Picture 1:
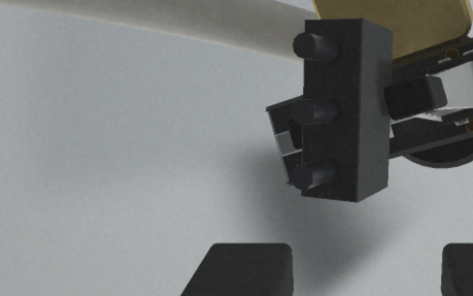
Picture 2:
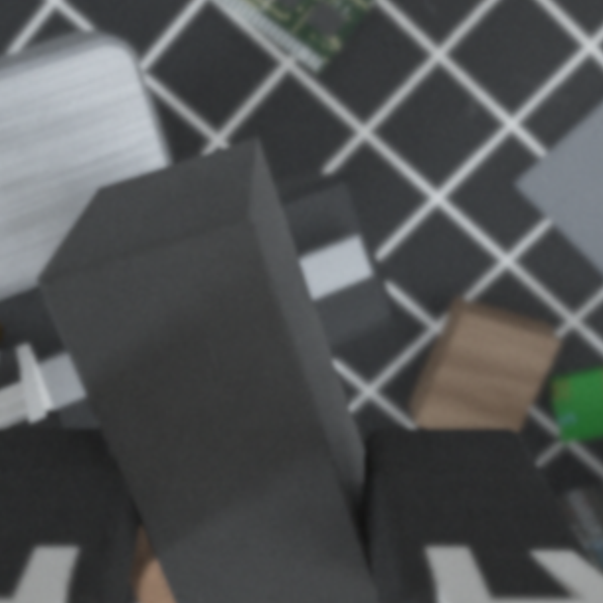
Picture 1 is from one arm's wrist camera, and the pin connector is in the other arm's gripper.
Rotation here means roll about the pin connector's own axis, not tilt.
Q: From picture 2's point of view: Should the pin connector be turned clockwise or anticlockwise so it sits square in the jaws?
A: Clockwise

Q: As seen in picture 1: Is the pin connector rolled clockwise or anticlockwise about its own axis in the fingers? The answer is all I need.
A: Clockwise
